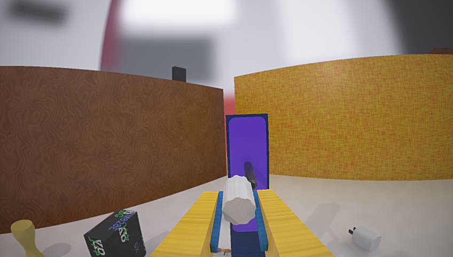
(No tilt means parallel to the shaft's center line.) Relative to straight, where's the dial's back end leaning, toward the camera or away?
It's leaning away from the camera.
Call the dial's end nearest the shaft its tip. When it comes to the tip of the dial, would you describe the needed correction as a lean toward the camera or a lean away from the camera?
Away
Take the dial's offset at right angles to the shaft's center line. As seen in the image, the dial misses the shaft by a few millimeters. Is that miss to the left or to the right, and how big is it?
To the left, 7.3 mm
